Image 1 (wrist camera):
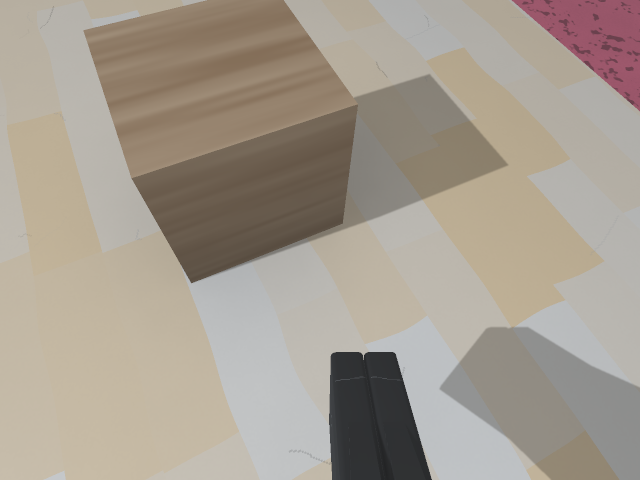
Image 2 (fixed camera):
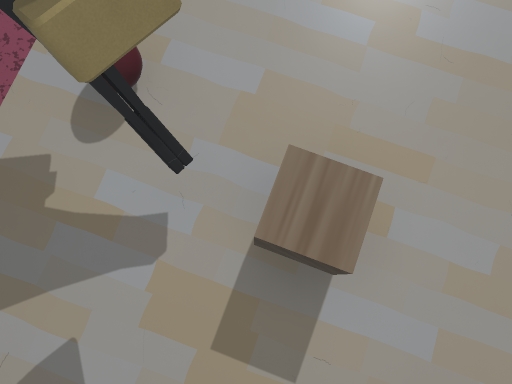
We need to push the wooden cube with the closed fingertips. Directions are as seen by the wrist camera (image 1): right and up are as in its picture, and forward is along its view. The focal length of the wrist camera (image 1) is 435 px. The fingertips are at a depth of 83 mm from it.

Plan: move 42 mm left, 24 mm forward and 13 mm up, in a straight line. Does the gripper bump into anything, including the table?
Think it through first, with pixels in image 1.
Path of the gripper's tip: (361, 387) to (182, 302)
Height above the table: 32 mm to 17 mm
Nothing is in the way.
Answer: No

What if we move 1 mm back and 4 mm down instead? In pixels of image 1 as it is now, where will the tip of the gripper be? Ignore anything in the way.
(361, 412)

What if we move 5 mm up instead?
(361, 361)
